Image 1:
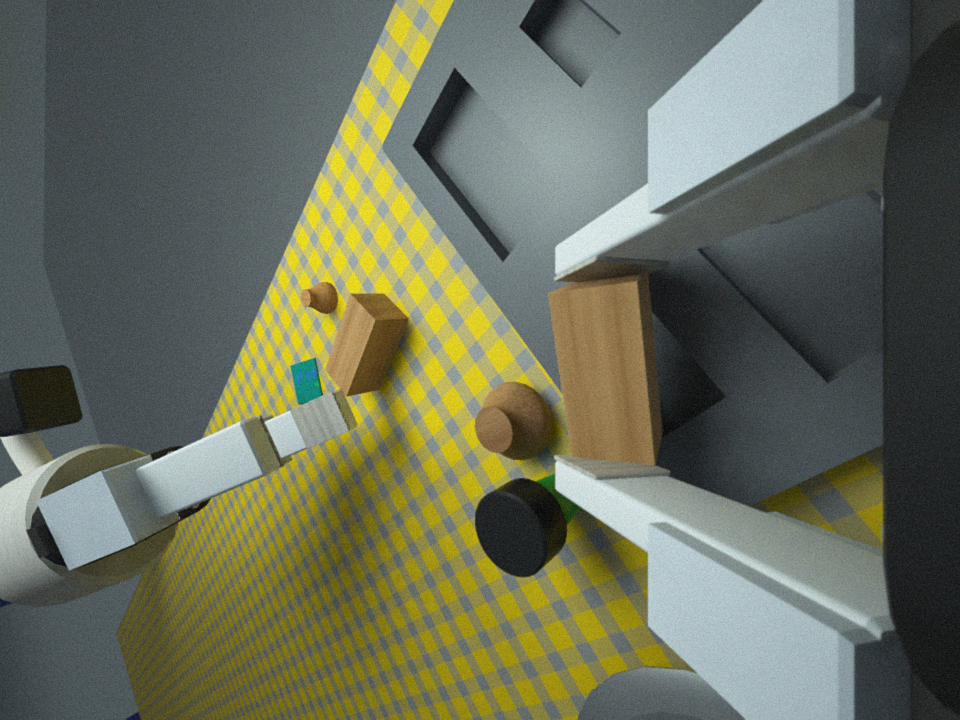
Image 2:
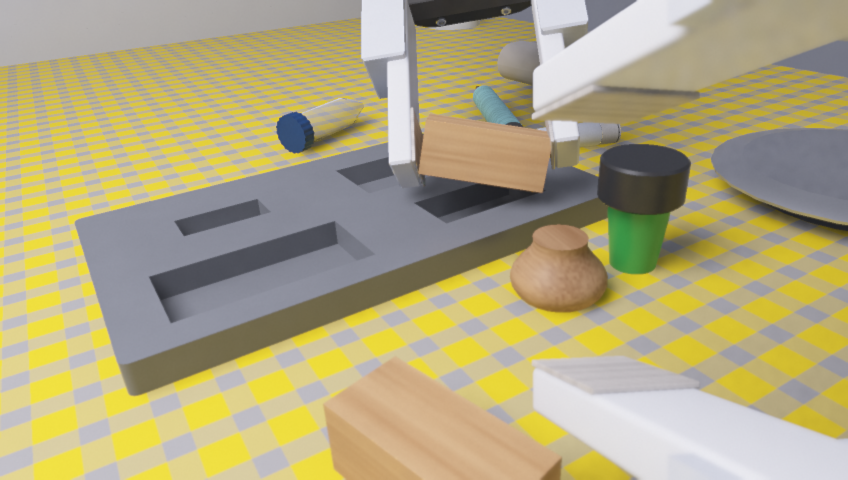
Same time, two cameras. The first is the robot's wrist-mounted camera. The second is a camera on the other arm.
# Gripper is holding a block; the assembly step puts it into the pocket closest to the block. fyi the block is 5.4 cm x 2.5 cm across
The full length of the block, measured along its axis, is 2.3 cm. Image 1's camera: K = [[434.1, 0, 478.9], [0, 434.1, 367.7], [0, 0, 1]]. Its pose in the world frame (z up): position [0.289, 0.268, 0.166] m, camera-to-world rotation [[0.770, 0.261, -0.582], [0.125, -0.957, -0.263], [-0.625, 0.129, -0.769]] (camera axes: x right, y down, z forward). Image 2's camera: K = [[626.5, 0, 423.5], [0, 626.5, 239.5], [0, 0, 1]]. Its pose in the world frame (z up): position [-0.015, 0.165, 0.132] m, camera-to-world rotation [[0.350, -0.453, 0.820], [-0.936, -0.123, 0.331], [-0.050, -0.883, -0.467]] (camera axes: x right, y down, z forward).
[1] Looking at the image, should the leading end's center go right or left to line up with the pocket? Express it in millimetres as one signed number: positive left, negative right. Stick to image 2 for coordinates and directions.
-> -0.2
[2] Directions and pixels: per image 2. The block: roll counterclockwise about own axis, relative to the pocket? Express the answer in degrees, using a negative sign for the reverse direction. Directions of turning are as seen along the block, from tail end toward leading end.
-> -37
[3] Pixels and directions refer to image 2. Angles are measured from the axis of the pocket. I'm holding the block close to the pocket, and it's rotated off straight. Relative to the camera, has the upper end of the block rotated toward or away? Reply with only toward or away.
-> away
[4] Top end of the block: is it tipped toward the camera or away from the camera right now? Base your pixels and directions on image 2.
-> away
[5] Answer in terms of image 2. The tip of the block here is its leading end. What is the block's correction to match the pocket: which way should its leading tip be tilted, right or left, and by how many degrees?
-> Right, 10 degrees
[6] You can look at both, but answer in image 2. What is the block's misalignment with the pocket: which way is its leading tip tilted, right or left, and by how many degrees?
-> Left, 10 degrees
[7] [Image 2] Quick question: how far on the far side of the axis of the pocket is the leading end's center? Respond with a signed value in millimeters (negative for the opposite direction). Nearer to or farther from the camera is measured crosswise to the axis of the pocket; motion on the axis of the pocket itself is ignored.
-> -3.2
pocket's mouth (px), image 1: (636, 354)
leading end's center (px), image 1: (616, 357)
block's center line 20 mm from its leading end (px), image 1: (604, 376)
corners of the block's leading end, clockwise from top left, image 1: (569, 283), (648, 271), (662, 432), (589, 430)
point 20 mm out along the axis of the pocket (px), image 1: (614, 361)
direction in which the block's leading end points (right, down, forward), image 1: [0.45, -0.29, 0.84]
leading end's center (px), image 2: (479, 177)
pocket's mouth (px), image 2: (480, 196)
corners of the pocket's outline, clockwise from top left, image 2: (413, 202), (509, 173), (545, 190), (446, 223)
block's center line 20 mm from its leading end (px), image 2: (487, 133)
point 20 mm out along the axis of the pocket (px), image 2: (479, 155)
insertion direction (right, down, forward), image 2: [0.05, 0.88, 0.47]
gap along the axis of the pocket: 10.9 mm
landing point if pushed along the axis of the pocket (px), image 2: (480, 199)
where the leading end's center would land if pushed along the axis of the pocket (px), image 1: (627, 354)
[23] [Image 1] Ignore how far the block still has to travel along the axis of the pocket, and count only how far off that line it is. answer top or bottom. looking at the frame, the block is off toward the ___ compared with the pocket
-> top
